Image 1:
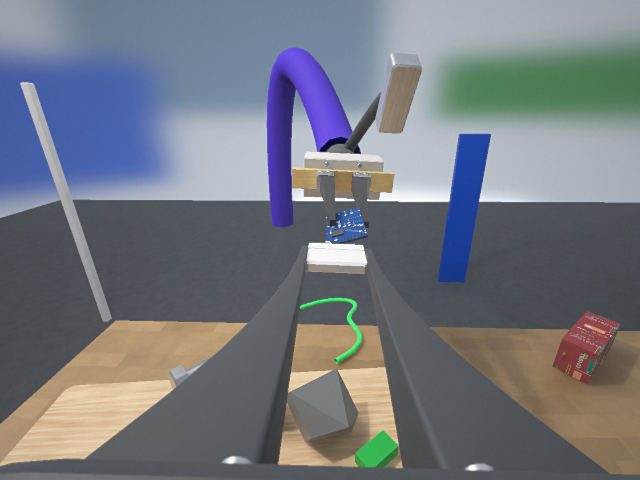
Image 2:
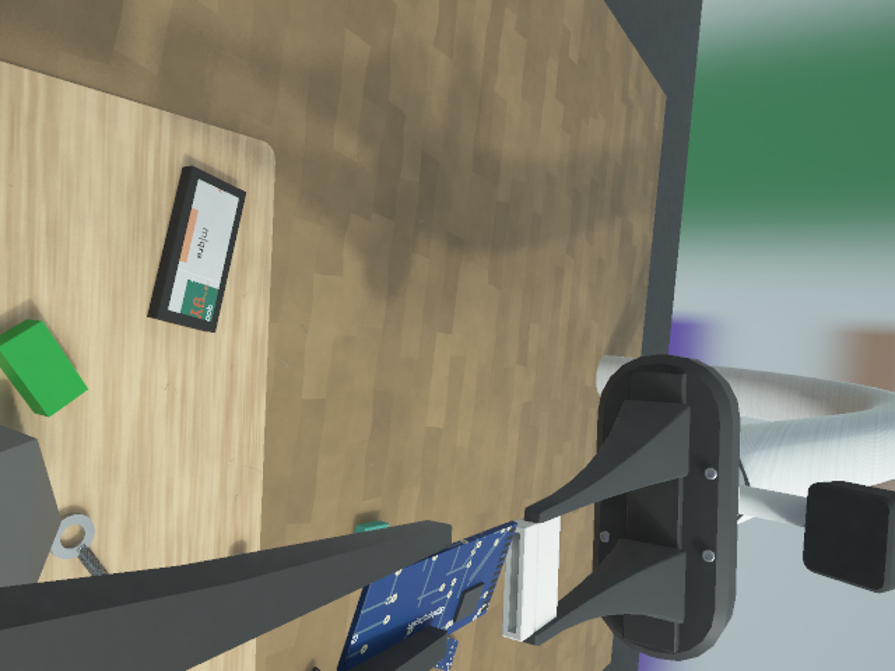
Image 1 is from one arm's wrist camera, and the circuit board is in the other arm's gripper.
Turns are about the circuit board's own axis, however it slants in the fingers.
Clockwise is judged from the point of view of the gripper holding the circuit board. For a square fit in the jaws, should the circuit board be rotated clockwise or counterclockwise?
counterclockwise

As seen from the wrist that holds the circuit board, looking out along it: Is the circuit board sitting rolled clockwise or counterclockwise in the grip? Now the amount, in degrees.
clockwise, 18 degrees

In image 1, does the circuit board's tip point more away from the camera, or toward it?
toward
